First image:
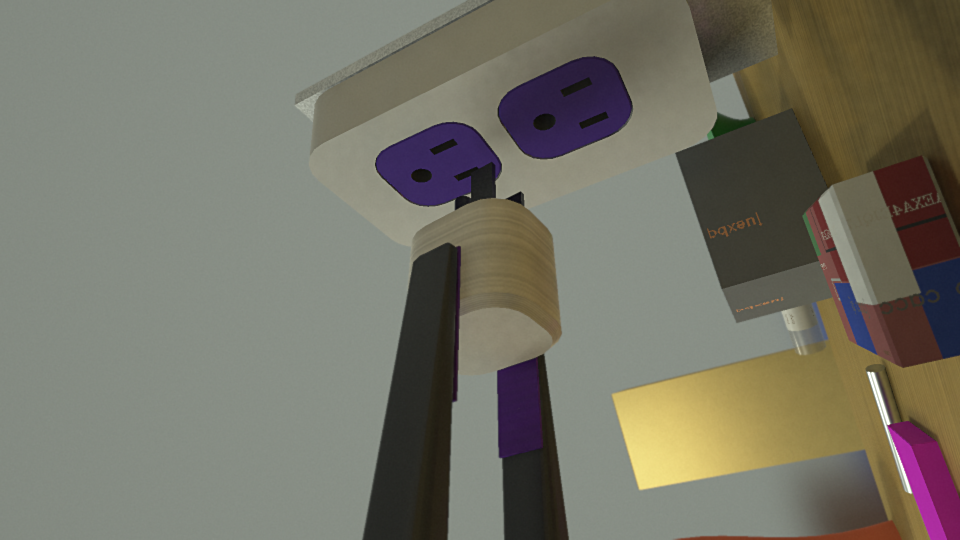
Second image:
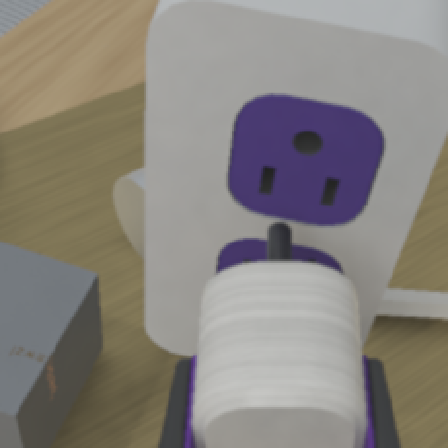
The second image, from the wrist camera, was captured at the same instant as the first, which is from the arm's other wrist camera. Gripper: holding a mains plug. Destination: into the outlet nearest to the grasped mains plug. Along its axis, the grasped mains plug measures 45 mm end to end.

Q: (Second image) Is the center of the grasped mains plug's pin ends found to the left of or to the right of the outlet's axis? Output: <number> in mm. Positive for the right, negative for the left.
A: -2.1
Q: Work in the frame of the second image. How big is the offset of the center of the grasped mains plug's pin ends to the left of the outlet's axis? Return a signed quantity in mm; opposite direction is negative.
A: +2.1
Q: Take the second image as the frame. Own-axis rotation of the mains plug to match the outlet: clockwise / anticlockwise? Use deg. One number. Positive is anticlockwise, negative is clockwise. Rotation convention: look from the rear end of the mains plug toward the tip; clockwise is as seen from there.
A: -8
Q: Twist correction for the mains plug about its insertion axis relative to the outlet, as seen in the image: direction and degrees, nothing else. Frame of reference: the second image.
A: clockwise 8°
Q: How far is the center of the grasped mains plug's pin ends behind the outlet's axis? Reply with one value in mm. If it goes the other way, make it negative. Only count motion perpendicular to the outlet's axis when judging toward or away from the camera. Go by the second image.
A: +11.1
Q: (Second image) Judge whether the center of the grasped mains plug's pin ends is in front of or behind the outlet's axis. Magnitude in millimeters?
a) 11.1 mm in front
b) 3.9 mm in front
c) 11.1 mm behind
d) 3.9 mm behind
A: c
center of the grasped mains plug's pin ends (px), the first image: (481, 191)
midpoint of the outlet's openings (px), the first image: (439, 167)
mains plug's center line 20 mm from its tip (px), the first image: (481, 252)
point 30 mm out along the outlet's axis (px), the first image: (444, 259)
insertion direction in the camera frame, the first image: [-0.08, -0.85, 0.53]
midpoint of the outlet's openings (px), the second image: (302, 166)
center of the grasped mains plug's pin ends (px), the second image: (279, 250)
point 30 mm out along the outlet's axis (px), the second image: (286, 284)
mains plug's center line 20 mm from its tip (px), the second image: (279, 331)
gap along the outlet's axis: 12.3 mm
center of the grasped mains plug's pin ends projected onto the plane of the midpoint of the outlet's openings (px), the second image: (286, 206)
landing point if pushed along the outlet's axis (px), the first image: (478, 155)
